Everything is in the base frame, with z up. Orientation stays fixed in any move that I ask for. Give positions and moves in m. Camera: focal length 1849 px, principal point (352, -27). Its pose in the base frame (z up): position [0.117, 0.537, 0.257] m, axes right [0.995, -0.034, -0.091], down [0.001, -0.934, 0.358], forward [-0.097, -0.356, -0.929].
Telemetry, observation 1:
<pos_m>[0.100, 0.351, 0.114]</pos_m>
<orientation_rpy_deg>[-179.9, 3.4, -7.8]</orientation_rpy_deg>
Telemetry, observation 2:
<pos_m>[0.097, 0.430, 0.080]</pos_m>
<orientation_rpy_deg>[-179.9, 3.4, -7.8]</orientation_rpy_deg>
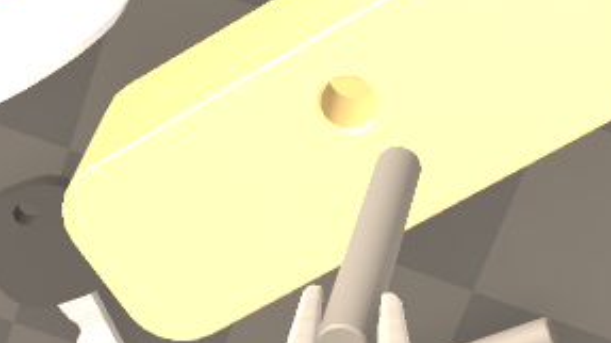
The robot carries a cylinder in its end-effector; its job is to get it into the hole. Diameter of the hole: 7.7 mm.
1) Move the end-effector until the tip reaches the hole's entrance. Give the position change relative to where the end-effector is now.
[-0.008, 0.001, -0.016]
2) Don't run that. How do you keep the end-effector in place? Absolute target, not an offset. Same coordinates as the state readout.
[0.097, 0.430, 0.080]
